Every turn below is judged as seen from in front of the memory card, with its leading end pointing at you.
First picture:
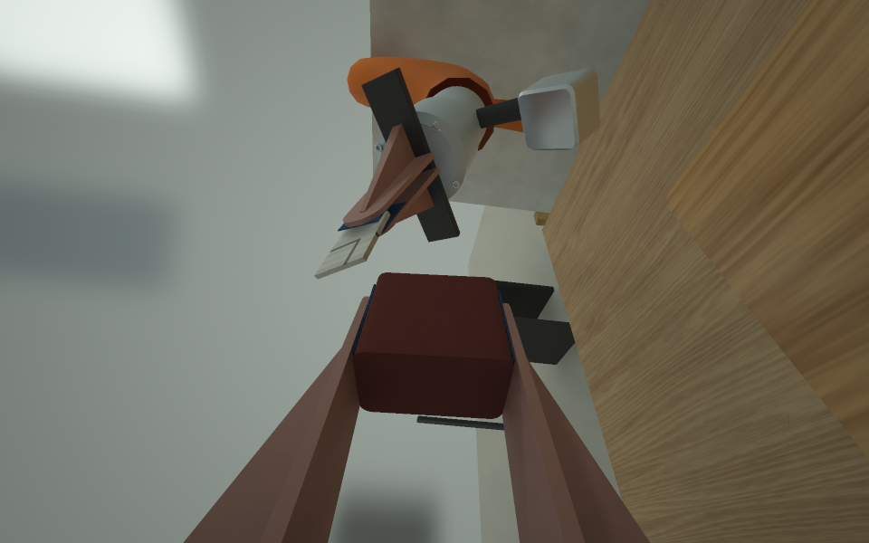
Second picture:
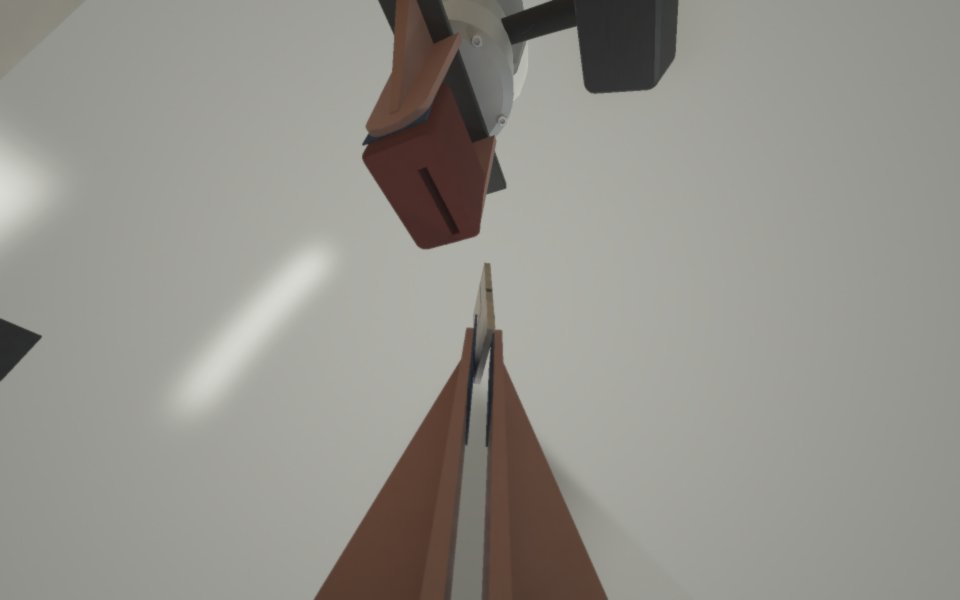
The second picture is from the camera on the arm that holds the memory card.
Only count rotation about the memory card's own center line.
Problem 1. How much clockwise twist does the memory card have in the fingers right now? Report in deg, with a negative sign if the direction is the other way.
-7
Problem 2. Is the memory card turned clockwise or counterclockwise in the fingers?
Counterclockwise
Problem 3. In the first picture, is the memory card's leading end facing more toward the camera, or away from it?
Toward
